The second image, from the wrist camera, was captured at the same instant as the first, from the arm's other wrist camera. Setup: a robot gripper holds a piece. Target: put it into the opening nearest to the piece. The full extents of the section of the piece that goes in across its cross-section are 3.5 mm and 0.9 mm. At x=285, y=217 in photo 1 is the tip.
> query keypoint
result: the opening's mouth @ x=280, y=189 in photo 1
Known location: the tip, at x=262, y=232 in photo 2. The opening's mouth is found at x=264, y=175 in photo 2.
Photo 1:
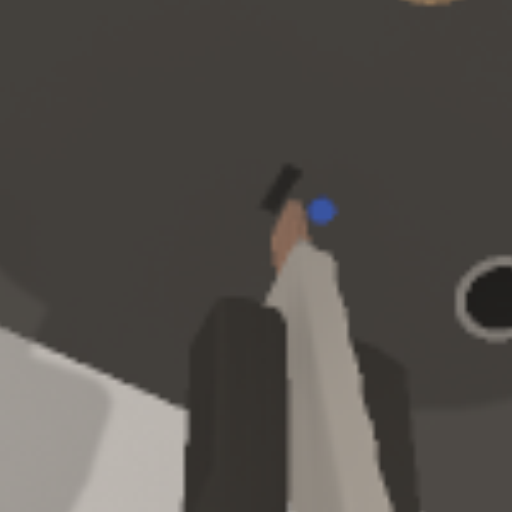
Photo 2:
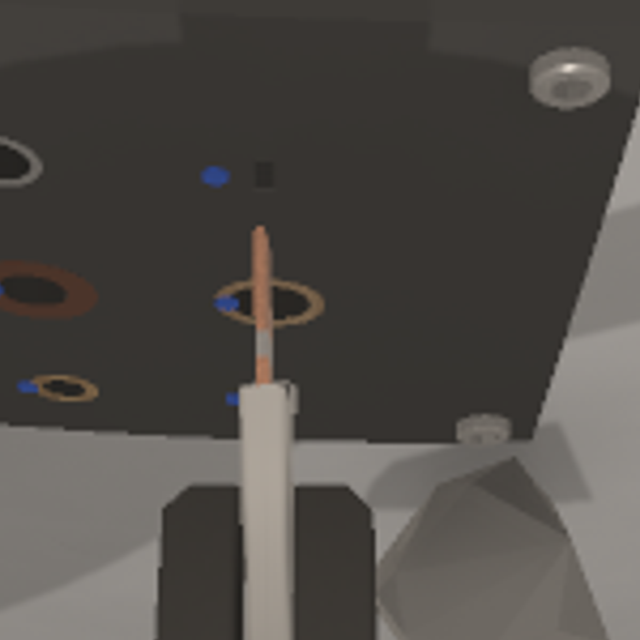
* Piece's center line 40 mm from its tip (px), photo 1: x=334, y=482
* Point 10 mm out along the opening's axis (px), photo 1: x=291, y=247
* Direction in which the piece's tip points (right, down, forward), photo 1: [-0.06, -0.45, 0.89]
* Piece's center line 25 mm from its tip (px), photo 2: x=270, y=567
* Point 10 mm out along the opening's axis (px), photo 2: x=259, y=296
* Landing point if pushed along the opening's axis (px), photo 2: x=264, y=175
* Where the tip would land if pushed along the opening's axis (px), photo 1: x=280, y=189

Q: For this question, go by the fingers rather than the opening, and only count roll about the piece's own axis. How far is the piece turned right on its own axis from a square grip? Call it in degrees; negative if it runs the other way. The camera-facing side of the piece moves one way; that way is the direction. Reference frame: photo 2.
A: 0

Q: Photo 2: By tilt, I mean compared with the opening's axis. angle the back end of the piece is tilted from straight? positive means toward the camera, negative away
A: -3°
